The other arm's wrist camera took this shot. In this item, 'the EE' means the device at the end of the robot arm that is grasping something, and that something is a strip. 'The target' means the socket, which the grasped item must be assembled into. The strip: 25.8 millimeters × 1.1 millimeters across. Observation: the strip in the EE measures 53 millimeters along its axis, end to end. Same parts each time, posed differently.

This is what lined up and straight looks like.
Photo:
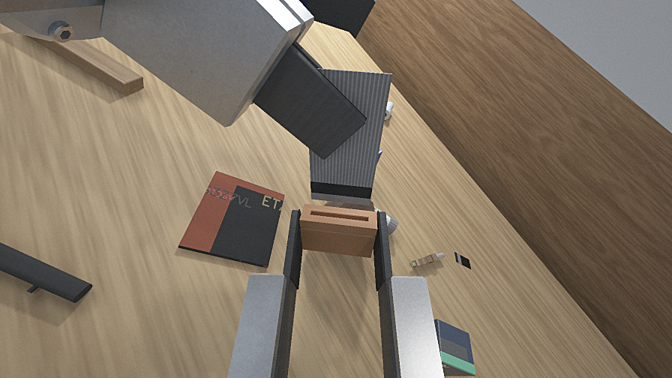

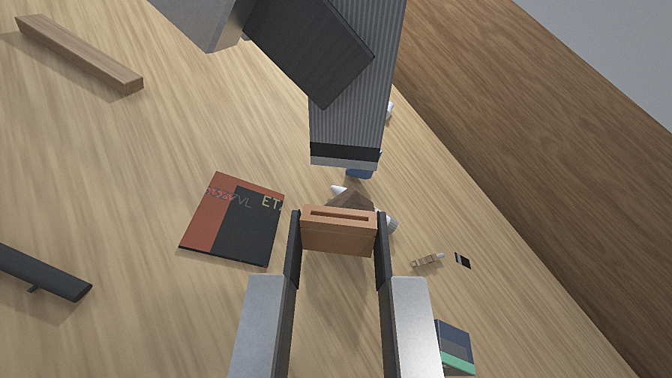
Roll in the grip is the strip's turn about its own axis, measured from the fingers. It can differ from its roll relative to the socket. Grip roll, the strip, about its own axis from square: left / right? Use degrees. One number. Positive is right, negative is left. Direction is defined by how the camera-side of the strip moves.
6.8

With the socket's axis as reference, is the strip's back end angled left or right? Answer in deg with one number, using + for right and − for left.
0.0

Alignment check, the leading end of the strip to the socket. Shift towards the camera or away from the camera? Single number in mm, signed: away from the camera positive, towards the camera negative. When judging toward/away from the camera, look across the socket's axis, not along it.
-0.1

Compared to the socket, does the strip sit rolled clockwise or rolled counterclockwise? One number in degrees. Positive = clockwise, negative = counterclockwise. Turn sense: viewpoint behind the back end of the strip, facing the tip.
0.0

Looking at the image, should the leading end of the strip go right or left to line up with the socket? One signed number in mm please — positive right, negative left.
-0.4
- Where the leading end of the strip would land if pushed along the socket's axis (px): [340, 215]
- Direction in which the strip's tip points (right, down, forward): [-0.03, 0.76, 0.65]

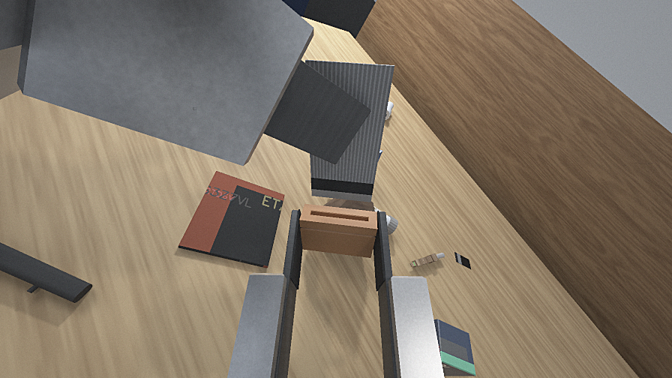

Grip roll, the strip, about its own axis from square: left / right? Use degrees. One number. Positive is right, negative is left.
-30.8

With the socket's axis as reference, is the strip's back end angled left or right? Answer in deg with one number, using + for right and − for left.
-0.2

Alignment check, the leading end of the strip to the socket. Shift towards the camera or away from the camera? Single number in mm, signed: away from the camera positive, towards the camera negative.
0.2

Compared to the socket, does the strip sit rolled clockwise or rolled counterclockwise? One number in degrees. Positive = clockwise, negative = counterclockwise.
0.0

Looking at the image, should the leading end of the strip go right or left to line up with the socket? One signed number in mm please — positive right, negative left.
-0.3
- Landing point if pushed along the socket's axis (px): [340, 216]
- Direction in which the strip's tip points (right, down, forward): [-0.03, 0.76, 0.65]

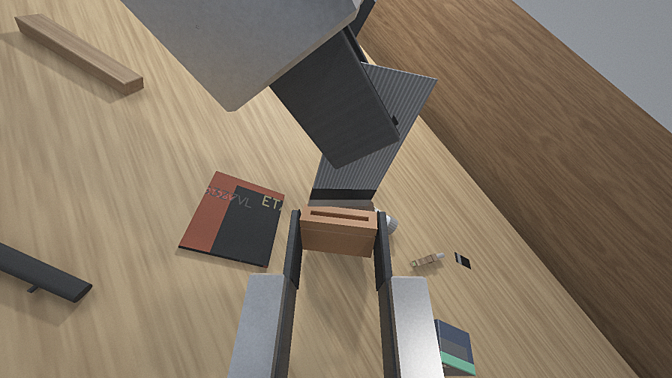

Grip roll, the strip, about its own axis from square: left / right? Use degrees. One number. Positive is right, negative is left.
21.1

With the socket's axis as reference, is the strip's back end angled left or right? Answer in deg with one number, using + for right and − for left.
13.6

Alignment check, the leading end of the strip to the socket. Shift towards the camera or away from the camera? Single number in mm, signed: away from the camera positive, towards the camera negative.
7.5

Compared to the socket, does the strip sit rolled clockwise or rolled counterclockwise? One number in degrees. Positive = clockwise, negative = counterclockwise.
-21.1

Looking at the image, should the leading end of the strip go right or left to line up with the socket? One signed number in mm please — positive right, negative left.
0.4
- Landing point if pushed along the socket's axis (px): [337, 228]
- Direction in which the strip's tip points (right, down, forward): [-0.26, 0.68, 0.68]

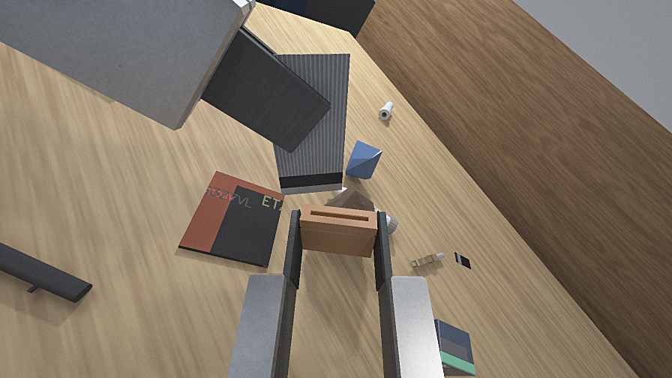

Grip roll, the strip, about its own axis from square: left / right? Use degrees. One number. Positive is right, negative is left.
0.0

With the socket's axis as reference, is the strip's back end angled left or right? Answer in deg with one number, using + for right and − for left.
-0.3

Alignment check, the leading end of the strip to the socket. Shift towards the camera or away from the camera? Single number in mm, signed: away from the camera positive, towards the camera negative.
-1.5

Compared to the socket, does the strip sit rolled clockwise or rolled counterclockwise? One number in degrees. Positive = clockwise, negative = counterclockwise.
-16.6

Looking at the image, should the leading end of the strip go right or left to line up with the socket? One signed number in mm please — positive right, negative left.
12.2
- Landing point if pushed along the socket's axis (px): [313, 213]
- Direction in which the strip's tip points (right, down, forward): [-0.03, 0.73, 0.69]

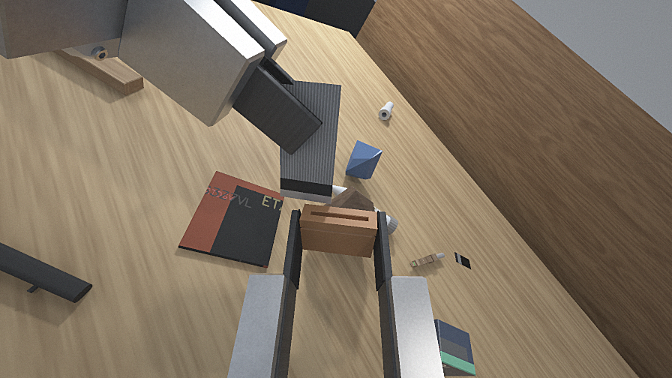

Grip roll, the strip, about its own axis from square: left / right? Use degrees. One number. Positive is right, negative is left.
0.0

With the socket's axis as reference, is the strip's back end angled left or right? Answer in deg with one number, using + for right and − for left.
3.9

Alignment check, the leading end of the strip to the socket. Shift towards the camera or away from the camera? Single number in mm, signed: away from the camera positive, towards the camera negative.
-10.8

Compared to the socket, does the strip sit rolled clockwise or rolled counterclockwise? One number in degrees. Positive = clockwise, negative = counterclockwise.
3.5

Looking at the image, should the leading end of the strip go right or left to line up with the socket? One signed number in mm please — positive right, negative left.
16.1
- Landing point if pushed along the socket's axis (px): [305, 200]
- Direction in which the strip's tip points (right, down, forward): [-0.09, 0.90, 0.43]

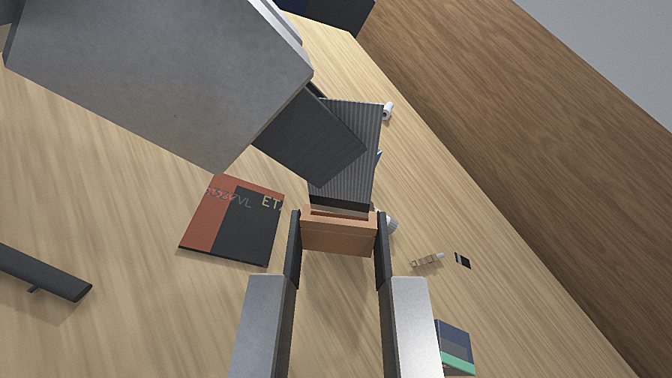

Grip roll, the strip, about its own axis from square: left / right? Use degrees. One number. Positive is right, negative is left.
-23.8

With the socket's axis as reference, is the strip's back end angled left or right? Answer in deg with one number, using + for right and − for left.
-2.6

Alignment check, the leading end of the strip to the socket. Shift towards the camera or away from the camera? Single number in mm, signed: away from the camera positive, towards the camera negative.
2.7

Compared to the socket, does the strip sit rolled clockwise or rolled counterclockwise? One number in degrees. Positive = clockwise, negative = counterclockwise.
5.4

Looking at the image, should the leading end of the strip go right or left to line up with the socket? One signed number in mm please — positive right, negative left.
0.1
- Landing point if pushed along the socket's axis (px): [338, 220]
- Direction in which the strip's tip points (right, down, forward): [0.02, 0.66, 0.75]
